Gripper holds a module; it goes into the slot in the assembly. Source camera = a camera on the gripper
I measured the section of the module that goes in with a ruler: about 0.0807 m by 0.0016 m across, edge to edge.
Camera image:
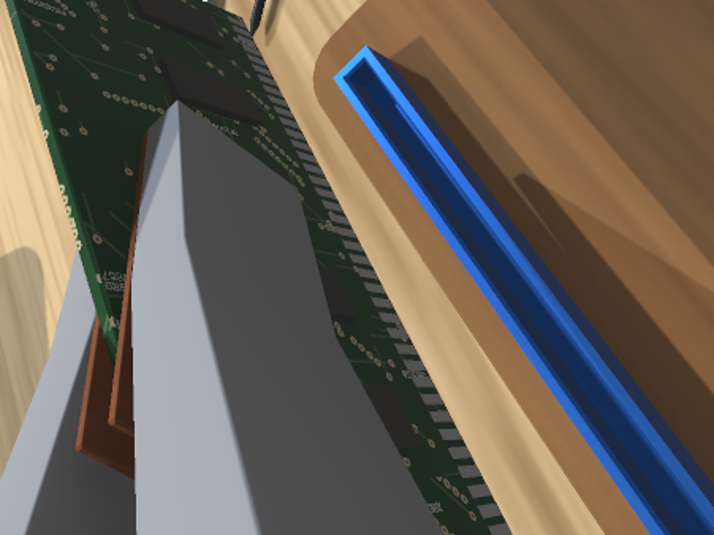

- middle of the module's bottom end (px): [353, 240]
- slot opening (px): [504, 276]
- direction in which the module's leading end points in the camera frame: [0.72, 0.19, 0.67]
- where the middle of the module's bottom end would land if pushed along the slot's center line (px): [438, 263]

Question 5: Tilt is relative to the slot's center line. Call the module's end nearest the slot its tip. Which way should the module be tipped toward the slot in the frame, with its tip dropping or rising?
dropping

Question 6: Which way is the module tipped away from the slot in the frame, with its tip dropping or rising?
rising

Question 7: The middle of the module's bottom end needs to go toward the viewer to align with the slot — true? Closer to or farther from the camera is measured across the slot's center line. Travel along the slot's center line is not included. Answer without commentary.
yes

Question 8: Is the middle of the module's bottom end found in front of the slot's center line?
no

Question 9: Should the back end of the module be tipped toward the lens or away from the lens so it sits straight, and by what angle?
Toward the lens, 4°

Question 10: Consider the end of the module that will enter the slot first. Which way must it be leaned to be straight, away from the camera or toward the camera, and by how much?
Away from the camera, 4°

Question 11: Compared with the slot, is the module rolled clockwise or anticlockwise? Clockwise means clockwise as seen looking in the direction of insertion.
clockwise

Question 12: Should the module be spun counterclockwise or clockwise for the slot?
Counterclockwise
